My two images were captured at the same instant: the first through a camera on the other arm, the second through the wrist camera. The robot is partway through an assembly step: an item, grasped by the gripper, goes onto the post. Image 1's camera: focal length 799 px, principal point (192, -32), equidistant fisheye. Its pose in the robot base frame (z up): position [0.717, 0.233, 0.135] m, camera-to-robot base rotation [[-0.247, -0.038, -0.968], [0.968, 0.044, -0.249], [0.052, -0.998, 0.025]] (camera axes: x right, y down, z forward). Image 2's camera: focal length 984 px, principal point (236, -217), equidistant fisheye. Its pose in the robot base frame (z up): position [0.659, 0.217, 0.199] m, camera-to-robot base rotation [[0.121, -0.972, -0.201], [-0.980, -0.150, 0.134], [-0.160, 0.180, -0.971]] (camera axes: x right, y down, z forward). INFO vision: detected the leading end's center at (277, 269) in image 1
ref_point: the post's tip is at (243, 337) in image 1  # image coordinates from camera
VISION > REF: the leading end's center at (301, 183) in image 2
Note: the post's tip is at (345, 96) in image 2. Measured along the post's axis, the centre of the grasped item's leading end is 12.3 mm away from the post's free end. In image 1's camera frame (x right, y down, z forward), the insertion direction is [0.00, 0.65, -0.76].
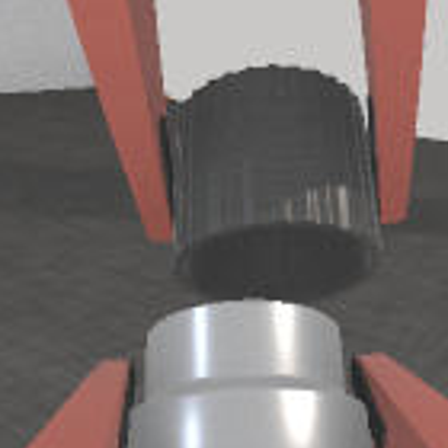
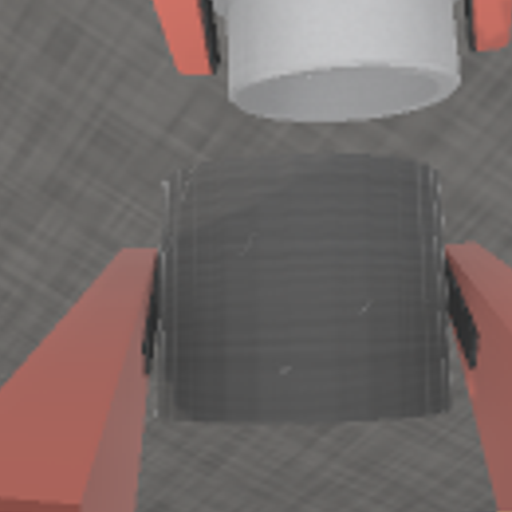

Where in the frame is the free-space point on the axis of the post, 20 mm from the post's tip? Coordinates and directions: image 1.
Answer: (239, 238)
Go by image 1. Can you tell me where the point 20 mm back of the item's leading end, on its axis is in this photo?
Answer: (273, 174)
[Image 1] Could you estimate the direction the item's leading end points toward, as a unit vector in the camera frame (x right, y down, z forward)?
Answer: [-0.02, 0.69, -0.73]
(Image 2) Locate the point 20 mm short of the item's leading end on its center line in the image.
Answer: (303, 329)
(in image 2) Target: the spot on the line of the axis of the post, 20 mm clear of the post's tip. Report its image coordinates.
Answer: (352, 237)
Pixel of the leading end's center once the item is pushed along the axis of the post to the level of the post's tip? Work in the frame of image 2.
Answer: (297, 97)
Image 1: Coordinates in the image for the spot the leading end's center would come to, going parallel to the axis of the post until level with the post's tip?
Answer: (282, 332)
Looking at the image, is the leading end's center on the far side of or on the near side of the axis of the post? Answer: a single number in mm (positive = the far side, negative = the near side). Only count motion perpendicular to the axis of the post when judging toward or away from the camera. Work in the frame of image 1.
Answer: -1
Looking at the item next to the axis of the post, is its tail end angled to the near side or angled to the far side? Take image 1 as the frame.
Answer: near side
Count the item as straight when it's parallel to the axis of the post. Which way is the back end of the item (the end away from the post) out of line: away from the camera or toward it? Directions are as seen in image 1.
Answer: Toward it
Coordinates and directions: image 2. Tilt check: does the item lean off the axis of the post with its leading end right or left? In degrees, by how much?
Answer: right, 1 deg
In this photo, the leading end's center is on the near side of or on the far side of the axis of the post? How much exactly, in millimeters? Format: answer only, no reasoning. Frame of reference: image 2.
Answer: near side, 1 mm
